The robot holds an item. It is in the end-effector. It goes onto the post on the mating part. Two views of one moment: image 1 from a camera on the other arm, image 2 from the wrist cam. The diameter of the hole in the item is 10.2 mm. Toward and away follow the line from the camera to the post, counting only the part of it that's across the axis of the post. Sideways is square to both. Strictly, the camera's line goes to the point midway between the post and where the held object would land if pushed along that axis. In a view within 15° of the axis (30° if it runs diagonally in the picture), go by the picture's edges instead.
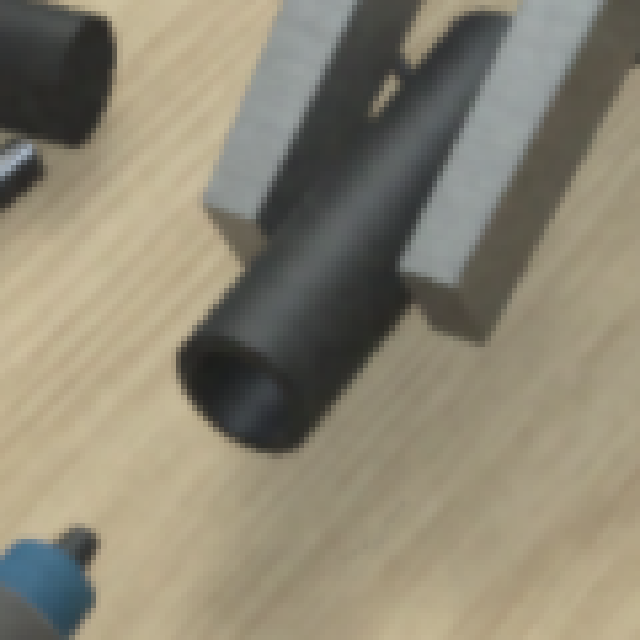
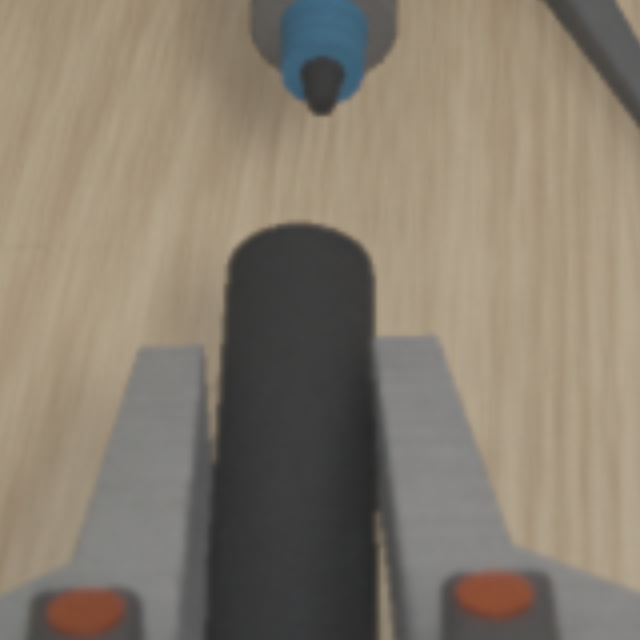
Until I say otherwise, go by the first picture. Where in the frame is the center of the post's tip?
(86, 537)

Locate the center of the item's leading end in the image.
(240, 397)

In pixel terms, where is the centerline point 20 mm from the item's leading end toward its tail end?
(356, 254)

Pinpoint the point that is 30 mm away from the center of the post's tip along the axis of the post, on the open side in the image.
(277, 312)

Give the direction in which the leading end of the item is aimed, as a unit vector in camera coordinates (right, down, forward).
[-0.52, 0.69, -0.50]

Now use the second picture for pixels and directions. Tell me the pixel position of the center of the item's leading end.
(300, 273)

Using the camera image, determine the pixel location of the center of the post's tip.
(321, 105)

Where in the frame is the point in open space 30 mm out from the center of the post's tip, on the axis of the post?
(314, 331)

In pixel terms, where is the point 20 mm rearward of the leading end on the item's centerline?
(295, 444)

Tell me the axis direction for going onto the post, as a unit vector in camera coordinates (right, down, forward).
[0.02, -0.76, 0.64]

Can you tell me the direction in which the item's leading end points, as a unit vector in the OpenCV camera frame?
[0.01, -0.76, 0.65]

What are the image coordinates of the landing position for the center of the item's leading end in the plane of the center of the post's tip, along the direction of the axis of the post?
(306, 120)

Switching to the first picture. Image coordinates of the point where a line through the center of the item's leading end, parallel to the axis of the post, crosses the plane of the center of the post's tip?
(104, 558)

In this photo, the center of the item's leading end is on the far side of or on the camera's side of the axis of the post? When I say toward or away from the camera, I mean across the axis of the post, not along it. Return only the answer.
far side

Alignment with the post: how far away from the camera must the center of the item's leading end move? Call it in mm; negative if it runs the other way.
-1

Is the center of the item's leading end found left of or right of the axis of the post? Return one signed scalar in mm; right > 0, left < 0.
+2

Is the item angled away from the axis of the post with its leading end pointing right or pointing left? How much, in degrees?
1° right

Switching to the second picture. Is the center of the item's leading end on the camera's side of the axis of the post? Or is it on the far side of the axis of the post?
far side
